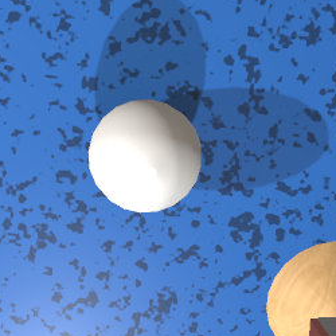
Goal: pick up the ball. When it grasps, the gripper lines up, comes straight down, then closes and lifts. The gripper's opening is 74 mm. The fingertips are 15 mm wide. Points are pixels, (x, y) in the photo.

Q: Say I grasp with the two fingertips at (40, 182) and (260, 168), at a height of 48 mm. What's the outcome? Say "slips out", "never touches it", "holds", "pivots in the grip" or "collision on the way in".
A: never touches it
